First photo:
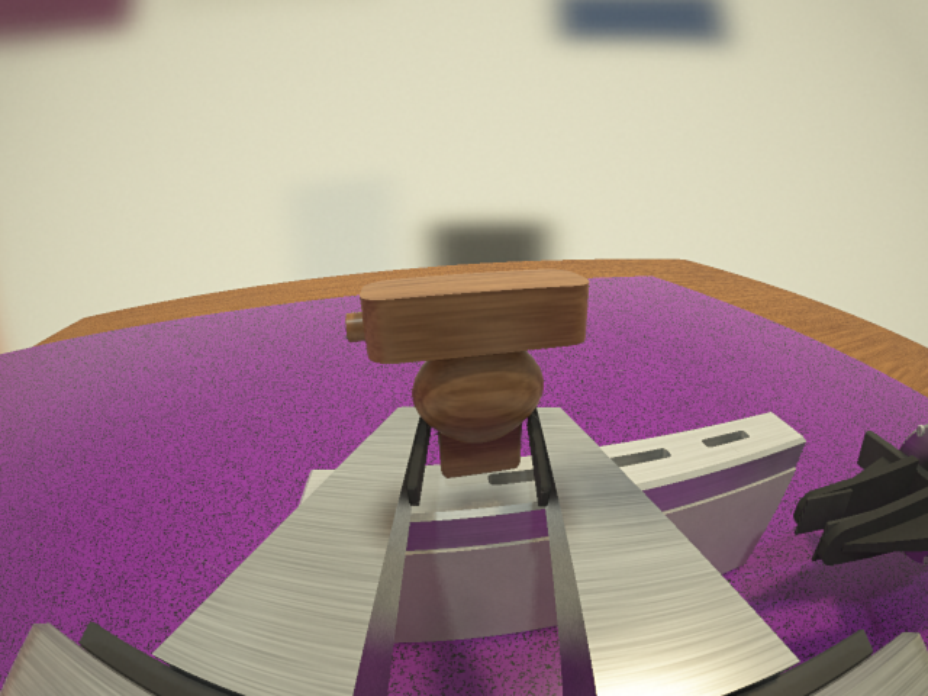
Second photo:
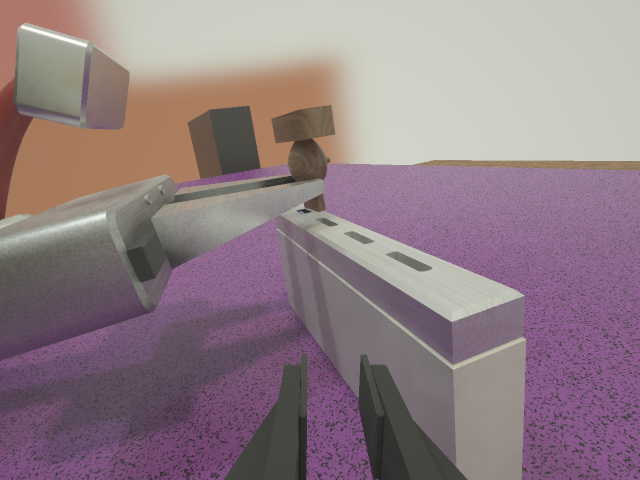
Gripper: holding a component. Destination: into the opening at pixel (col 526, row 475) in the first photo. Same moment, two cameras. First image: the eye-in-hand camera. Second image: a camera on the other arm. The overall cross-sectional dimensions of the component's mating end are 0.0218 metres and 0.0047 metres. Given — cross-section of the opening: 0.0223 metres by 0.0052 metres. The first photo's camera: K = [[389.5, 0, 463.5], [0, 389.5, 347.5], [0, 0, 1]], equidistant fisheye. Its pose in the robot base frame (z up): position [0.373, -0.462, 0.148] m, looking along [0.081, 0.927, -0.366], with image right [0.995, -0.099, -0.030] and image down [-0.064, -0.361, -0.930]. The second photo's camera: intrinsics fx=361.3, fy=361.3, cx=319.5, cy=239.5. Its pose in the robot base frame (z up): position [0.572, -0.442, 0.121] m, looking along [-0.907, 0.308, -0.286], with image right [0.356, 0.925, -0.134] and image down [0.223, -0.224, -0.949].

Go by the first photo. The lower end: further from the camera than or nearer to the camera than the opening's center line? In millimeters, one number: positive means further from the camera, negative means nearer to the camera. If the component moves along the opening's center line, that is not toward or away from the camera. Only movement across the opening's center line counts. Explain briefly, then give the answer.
The first photo: lower end at (480, 468), opening at (526, 475)
The second photo: lower end at (314, 208), opening at (326, 221)
Let g be the gap along the axis, d the offset away from the first photo's camera, and s the offset to the right in the first photo
s ≈ -12.9 mm
In the first photo it looks 1.1 mm out along the axis: 0.76 g + 0.64 d + 0.05 s = 1.1
In the second photo it looks -5.5 mm across the axis (right is positive): 0.99 d + 0.15 s = -5.5
Solving: g = 5.3 mm, d = -3.6 mm
Final answer: -3.6

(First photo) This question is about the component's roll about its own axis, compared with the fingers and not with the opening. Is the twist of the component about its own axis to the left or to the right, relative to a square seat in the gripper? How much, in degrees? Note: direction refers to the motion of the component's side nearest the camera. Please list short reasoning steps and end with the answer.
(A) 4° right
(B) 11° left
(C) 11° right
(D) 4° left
Across its lower end, its midline runs from (443, 473) to (517, 463)
Square in the fingers, that would run from (443, 468) to (518, 467)
So it's rolled about 11° to the right
Final answer: C

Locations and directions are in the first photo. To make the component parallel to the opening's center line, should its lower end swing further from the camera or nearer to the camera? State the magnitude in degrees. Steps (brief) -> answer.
Lower end at (480, 468)
50 mm back along its center line: (476, 287)
If it were straight, that would be at (477, 286)
The difference has a component of 1.1 px nearer to the camera
At about 1.05 px/mm, that's 1.1 / 1.05 = 1.0 mm
Its back end leans asin(1.0 / 50) = 1° that way, so its lower end points further from the camera
Final answer: Nearer, 1°
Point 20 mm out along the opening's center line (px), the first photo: (530, 417)
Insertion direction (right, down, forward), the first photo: [0.03, 0.93, 0.37]
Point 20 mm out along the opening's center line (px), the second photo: (321, 184)
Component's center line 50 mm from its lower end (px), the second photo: (299, 115)
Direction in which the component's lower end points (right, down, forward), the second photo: [0.16, 0.95, 0.28]
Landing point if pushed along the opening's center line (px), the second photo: (315, 218)
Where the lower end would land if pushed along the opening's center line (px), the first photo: (480, 482)
